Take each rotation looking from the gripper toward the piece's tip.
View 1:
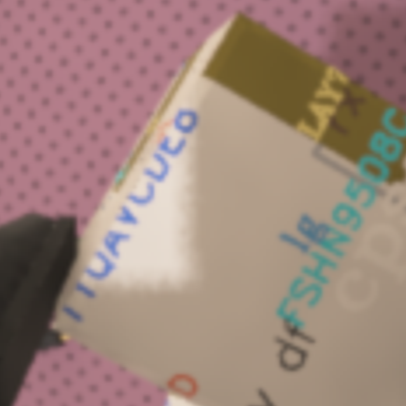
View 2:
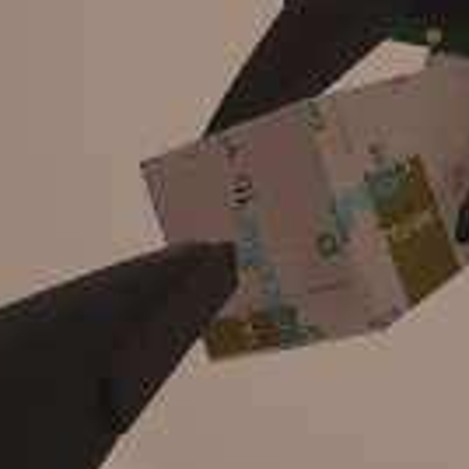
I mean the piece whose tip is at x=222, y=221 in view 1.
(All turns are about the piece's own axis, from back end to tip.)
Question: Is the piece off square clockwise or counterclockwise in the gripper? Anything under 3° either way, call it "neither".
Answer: clockwise
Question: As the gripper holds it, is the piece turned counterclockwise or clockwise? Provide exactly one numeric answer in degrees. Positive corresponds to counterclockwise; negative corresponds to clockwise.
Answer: -29.8
